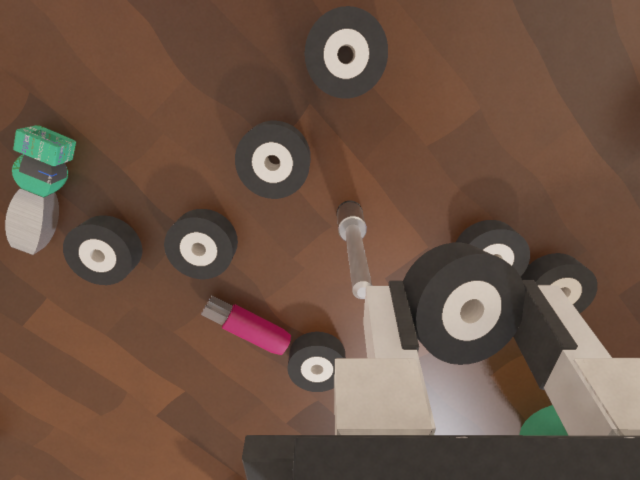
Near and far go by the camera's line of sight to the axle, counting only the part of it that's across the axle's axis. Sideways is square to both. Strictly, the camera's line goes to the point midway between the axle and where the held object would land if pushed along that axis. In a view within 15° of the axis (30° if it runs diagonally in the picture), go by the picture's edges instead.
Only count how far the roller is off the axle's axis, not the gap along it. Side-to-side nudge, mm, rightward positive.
-28.7 mm

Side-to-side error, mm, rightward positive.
28.7 mm

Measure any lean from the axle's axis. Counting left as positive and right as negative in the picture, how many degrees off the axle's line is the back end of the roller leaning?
-14°

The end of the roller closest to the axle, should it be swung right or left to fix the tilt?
It should be swung right.

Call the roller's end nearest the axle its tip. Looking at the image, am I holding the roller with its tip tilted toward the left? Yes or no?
Yes

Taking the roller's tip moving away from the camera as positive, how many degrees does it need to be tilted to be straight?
-5°

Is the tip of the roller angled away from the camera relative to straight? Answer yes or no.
yes

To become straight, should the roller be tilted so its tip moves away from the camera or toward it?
It should be tilted so its tip moves toward the camera.
